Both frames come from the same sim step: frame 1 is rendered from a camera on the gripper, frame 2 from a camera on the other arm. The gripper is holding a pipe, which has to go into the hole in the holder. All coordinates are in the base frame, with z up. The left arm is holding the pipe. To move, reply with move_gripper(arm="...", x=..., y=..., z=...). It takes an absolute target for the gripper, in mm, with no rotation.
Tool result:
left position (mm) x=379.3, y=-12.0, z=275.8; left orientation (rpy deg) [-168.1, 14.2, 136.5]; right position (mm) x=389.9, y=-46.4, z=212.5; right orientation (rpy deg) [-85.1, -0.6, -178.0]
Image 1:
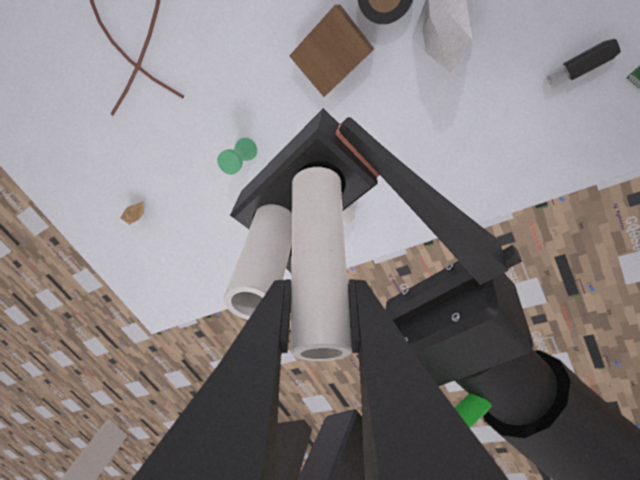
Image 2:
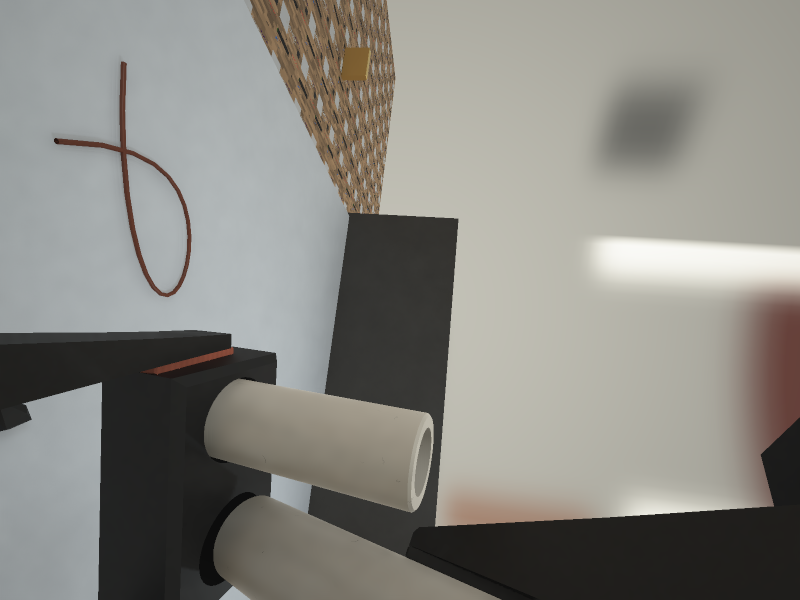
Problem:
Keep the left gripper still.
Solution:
move_gripper(arm="left", x=379.3, y=-12.0, z=275.8)
